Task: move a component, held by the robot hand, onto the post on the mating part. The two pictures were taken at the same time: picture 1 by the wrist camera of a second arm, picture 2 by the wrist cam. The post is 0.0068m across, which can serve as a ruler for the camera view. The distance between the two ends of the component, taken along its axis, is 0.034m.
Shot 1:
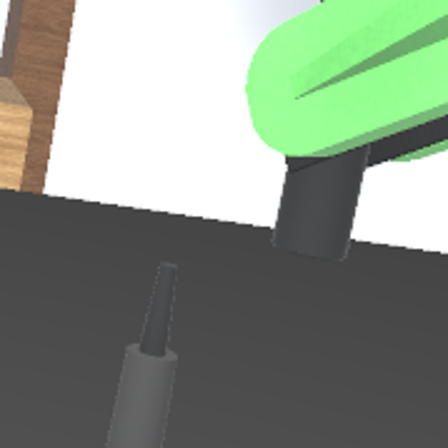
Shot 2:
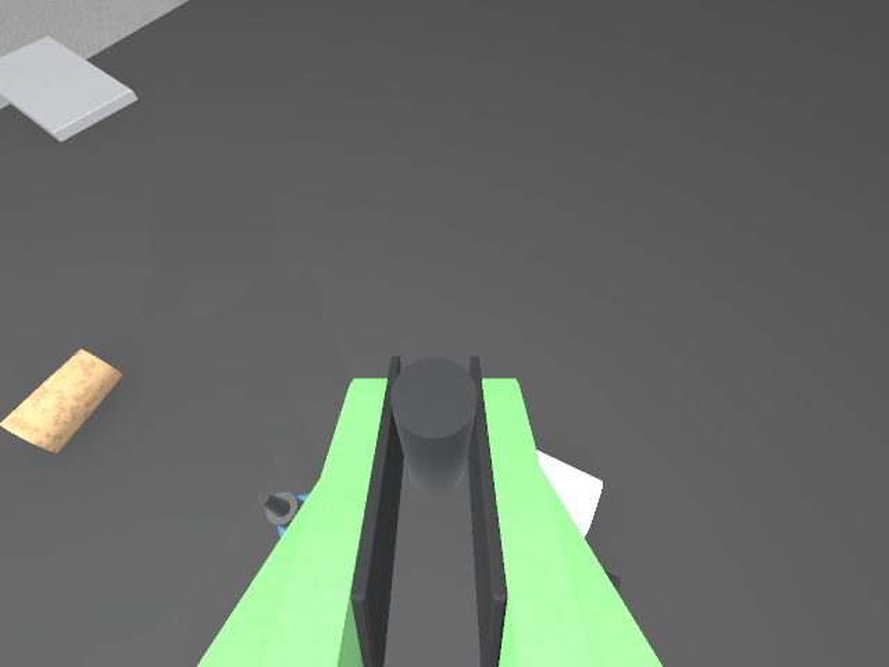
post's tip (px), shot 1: x=169, y=264
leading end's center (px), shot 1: x=308, y=250
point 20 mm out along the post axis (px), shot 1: x=200, y=99
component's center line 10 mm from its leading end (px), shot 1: x=323, y=179
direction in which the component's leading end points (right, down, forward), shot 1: [-0.16, 0.97, 0.17]
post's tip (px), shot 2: x=262, y=497
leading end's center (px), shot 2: x=436, y=468
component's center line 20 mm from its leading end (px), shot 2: x=435, y=434
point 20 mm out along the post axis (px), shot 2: x=214, y=470
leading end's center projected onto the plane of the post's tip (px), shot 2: x=436, y=468
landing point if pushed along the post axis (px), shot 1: x=308, y=252
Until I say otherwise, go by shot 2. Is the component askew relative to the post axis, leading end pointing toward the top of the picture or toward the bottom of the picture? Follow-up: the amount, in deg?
0°
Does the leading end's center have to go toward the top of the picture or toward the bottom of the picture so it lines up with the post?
down
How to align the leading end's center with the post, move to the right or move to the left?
left
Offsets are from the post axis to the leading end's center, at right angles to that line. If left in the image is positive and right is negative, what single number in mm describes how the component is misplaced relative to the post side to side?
-30.4 mm
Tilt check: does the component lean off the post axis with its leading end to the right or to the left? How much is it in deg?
0°
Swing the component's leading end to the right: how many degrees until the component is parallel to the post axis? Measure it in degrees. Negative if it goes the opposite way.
0
